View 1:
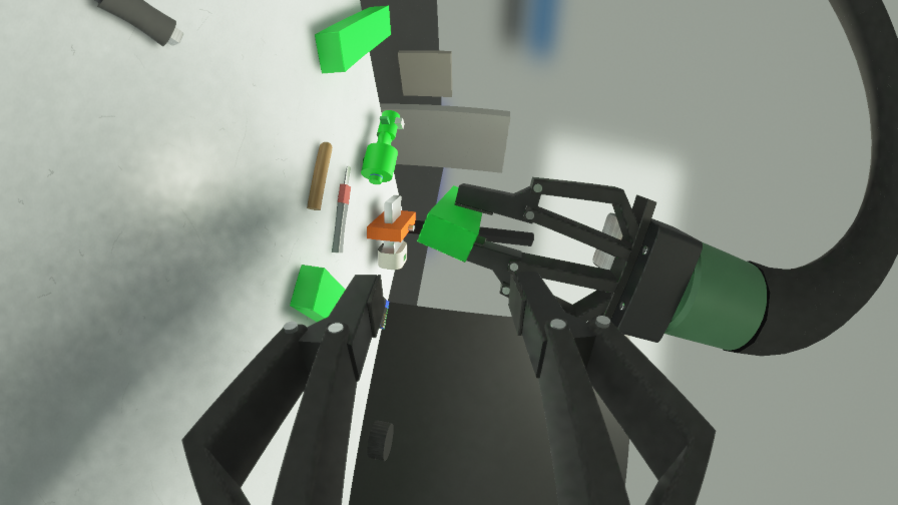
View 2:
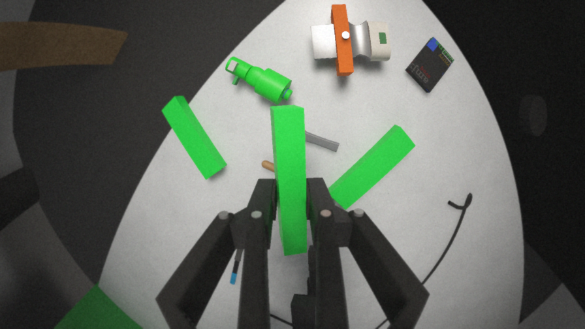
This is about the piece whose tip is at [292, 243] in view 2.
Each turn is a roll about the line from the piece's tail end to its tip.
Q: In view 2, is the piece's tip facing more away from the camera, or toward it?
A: Away
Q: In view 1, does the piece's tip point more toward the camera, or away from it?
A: Toward
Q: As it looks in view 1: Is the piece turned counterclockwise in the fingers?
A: No
